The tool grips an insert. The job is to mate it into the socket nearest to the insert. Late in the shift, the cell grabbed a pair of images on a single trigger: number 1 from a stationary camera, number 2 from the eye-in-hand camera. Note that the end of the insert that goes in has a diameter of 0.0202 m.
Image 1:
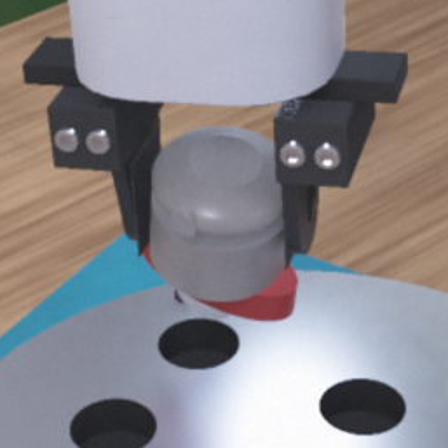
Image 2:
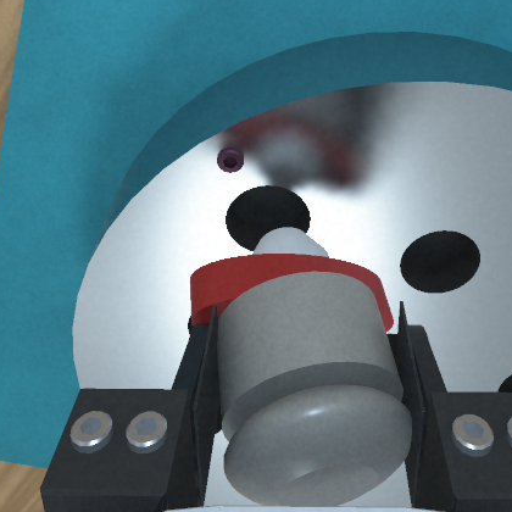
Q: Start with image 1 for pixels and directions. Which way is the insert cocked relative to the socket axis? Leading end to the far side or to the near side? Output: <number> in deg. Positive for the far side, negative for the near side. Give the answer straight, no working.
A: 13
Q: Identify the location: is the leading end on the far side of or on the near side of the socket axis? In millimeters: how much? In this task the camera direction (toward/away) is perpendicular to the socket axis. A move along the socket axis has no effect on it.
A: Far side, 2 mm
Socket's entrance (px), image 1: [198, 343]
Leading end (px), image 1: [213, 301]
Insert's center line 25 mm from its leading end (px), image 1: [218, 239]
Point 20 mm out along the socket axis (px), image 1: [196, 284]
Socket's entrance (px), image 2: [268, 220]
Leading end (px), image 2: [283, 244]
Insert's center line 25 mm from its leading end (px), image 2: [300, 339]
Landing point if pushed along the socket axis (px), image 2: [282, 211]
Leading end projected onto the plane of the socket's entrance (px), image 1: [215, 339]
